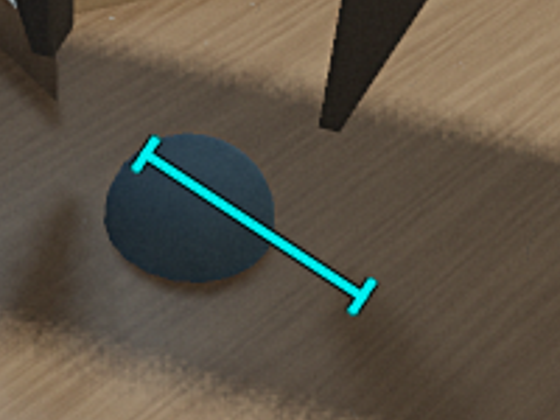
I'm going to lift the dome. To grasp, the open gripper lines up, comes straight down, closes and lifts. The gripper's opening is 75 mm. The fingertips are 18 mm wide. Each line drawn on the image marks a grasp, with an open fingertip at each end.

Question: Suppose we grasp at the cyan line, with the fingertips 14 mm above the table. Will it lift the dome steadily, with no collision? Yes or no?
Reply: No
